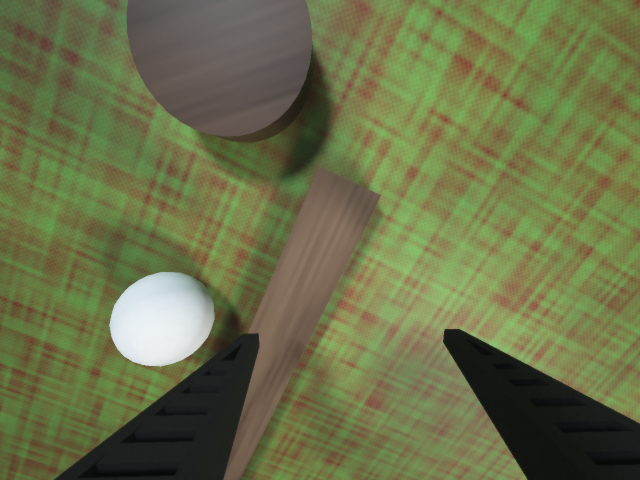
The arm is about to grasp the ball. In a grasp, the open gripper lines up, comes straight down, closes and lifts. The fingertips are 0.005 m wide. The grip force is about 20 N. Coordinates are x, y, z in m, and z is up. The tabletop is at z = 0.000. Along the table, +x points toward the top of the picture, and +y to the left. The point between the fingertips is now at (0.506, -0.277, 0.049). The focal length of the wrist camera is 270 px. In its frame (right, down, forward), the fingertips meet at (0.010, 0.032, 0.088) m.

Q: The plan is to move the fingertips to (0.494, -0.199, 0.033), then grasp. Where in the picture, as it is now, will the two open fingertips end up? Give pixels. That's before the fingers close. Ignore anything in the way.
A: (70, 340) and (224, 336)

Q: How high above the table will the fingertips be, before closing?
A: 0.033 m

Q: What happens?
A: It slips out of the fingers as they lift.

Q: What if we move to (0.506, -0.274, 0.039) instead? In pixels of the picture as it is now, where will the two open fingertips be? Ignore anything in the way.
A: (256, 322) and (422, 318)

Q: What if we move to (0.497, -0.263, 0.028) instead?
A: (236, 325) and (383, 322)

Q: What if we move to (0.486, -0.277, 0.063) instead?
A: (253, 425) and (455, 420)

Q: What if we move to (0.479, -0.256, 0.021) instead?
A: (229, 352) and (361, 349)
